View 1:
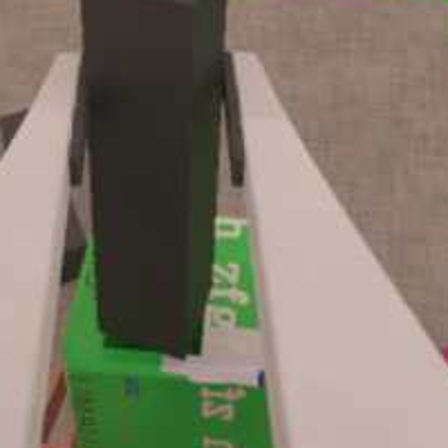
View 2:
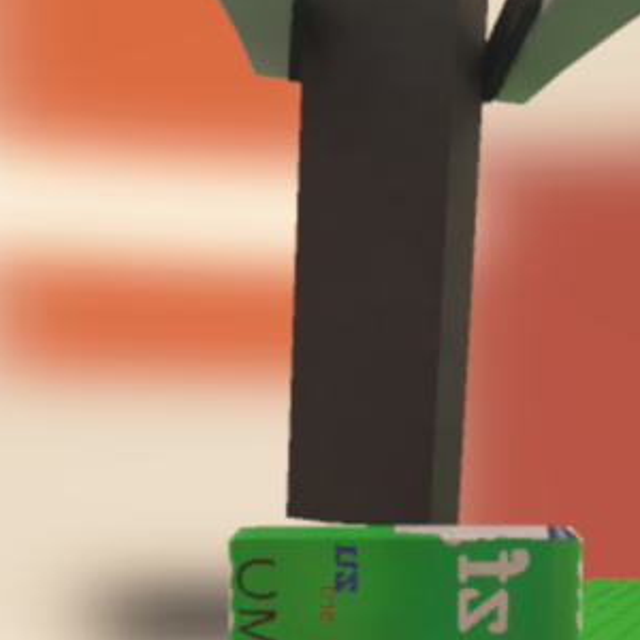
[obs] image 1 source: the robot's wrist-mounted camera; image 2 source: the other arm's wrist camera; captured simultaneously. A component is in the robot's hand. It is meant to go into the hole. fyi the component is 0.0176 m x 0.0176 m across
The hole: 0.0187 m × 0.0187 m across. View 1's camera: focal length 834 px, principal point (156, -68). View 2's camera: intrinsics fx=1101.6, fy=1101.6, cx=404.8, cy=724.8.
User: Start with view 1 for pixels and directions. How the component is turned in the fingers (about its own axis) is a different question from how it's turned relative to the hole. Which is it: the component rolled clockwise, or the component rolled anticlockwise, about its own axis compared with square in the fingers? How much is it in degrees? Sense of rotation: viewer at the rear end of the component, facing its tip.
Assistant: 21 degrees clockwise
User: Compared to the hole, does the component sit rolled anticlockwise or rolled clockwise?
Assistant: Clockwise
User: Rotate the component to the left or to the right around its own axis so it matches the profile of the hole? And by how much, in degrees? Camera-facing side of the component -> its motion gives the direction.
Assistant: 13 degrees right
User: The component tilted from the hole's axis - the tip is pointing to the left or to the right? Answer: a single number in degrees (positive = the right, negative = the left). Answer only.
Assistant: -3
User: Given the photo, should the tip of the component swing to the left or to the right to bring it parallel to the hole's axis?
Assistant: Right
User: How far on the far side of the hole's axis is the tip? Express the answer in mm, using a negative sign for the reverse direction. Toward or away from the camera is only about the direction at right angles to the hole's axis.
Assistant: 0
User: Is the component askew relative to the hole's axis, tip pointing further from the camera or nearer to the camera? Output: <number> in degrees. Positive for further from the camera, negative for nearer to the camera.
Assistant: 1
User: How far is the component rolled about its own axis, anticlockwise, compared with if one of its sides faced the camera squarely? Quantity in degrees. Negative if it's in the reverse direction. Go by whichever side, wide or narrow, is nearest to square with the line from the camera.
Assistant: -21
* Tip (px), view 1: (156, 308)
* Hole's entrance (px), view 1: (157, 308)
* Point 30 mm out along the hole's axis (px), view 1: (149, 196)
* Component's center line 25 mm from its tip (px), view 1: (157, 216)
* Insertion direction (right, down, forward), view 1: [0.05, 0.88, 0.47]
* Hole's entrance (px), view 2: (376, 529)
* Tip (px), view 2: (376, 523)
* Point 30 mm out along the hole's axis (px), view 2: (375, 278)
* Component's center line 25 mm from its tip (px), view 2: (385, 314)
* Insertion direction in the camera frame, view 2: [0.00, 0.99, 0.15]
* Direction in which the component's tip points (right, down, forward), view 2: [-0.05, 0.99, 0.15]
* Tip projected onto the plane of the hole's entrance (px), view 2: (376, 529)
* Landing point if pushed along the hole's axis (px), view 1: (157, 310)
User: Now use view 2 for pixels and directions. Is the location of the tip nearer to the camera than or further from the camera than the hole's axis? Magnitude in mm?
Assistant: 0 mm
